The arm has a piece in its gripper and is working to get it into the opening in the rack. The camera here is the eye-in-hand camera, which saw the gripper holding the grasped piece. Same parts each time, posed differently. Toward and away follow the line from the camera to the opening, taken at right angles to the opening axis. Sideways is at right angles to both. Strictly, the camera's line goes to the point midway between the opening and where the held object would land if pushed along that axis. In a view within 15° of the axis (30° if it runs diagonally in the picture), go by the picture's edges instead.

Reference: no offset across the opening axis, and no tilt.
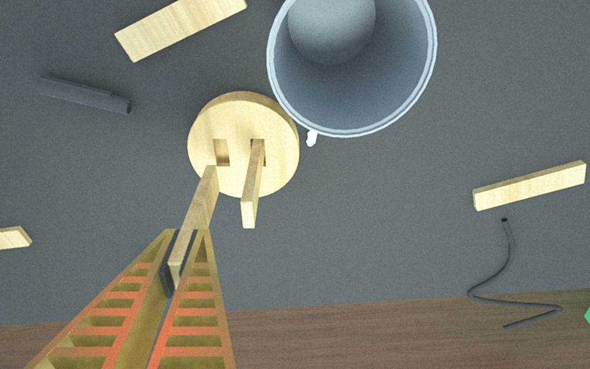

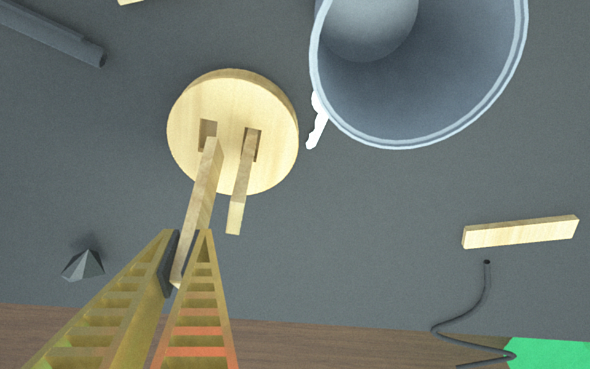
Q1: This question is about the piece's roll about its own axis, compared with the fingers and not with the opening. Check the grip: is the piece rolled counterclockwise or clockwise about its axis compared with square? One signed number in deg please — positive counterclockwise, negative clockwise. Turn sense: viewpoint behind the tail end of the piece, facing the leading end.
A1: 1
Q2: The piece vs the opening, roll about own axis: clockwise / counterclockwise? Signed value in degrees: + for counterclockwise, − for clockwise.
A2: 12
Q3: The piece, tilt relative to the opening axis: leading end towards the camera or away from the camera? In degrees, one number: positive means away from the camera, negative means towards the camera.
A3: -25
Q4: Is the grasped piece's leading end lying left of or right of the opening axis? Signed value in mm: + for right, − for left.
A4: 6.2
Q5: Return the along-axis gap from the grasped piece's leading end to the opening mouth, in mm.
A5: 6.8 mm

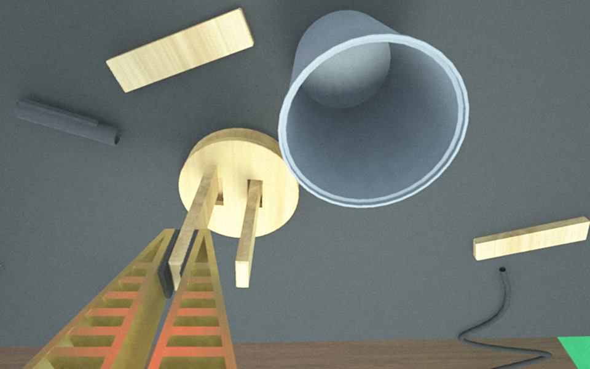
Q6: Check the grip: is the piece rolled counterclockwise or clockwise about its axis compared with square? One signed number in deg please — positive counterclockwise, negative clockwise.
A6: -2
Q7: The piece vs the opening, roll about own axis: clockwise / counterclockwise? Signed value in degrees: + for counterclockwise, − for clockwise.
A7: 2
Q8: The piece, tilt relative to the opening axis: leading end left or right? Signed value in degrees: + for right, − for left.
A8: 0
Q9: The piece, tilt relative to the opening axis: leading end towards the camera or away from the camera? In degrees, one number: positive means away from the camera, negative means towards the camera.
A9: 0
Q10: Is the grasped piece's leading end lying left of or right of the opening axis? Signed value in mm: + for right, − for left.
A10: -3.9
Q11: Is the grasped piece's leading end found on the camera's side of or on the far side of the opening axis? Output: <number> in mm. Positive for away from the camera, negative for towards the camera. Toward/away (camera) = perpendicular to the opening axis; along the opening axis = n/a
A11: -10.5
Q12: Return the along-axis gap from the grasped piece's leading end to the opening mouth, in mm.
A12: 0.8 mm

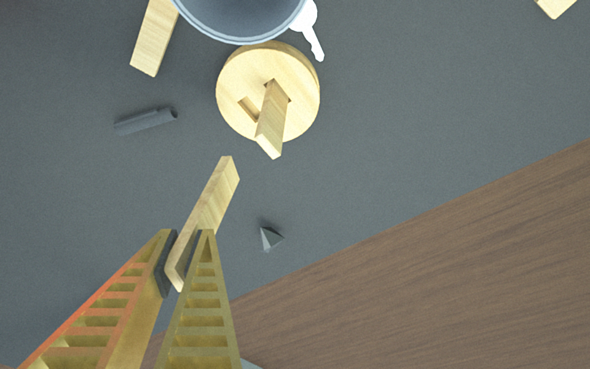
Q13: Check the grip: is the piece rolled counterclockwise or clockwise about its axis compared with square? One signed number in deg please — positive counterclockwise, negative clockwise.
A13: 10
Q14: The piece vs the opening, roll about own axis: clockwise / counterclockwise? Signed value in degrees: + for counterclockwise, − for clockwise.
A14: -25
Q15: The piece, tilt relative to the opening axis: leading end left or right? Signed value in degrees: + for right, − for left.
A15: 6
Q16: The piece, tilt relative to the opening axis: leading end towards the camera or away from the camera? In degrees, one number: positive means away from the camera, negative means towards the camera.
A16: -3
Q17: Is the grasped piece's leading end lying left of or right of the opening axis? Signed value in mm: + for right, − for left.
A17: -1.8
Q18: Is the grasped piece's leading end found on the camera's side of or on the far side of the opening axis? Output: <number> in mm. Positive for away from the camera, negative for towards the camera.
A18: -1.1
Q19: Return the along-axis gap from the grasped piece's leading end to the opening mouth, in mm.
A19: 68.3 mm

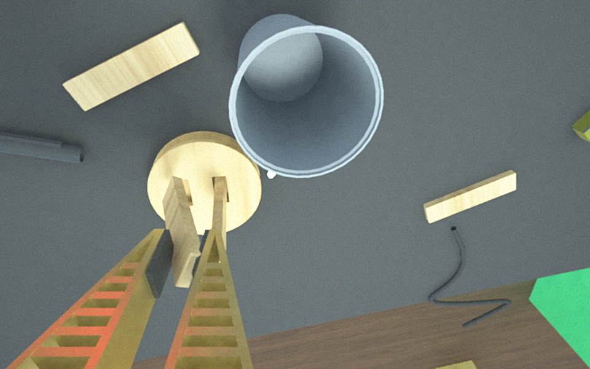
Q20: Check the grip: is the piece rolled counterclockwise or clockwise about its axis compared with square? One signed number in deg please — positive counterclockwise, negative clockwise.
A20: -28
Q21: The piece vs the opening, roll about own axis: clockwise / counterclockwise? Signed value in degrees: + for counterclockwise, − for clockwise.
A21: -30
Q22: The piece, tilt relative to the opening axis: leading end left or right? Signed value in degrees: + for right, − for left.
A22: -12
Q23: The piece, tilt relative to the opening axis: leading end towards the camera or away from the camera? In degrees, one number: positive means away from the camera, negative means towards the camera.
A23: 8
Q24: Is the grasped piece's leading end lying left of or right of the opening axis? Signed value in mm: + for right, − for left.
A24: -7.5
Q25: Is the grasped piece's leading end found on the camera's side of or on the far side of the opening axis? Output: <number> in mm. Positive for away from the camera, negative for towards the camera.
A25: -13.4
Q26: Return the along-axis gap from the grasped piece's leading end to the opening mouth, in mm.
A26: 17.9 mm

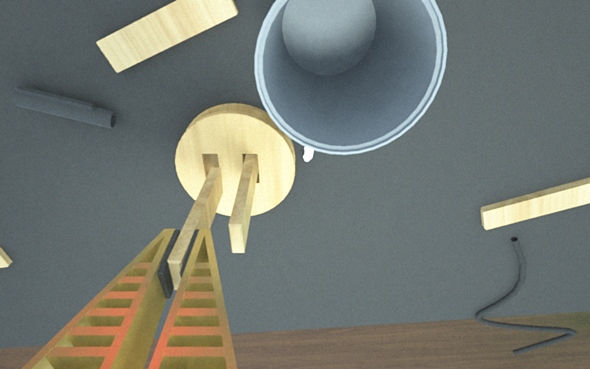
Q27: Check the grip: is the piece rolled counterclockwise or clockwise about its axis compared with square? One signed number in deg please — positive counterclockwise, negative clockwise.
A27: -2
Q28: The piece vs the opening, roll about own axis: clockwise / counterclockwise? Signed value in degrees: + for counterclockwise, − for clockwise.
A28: -2
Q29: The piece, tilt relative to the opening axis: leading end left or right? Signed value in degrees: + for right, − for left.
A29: 2
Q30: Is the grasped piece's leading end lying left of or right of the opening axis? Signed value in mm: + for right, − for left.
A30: 5.4
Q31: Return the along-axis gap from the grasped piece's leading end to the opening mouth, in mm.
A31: 9.2 mm

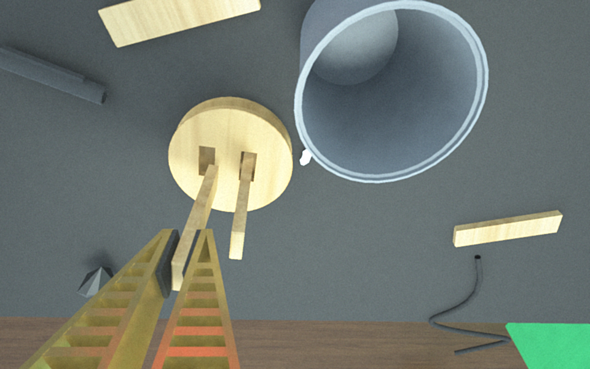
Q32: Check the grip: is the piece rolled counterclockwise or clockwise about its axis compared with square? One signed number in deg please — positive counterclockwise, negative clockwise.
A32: -11
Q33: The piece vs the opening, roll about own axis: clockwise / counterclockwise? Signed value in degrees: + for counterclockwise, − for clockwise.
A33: -1
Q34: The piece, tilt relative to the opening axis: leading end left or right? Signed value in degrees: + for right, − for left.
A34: 2
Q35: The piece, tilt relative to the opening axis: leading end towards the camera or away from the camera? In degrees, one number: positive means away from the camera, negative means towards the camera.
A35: 1
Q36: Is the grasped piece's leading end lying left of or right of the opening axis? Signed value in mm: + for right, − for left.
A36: 6.1
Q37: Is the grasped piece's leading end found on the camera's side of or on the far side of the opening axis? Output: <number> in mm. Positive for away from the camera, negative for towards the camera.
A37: 5.6
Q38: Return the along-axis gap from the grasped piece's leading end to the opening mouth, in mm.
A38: 4.8 mm

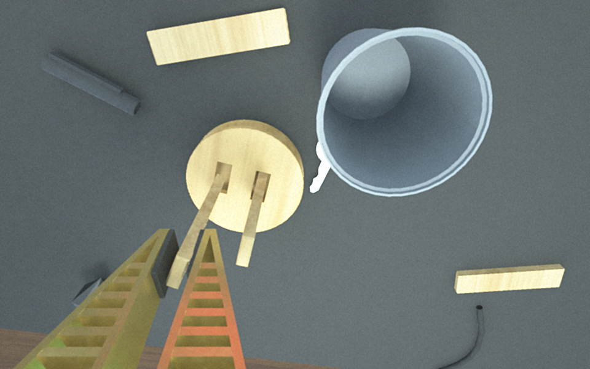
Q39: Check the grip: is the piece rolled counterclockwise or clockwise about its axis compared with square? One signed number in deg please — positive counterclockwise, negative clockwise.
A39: -25
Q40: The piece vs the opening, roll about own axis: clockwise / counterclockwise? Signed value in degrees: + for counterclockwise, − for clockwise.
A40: -11
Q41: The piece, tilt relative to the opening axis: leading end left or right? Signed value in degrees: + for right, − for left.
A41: 0
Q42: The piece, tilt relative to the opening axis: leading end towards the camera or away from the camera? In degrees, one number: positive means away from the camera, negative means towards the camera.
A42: 0
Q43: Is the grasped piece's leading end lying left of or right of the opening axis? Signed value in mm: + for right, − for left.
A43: -0.5
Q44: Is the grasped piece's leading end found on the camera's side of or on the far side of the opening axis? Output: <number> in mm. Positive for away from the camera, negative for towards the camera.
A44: 2.3
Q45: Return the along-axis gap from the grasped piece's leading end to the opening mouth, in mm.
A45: 7.9 mm
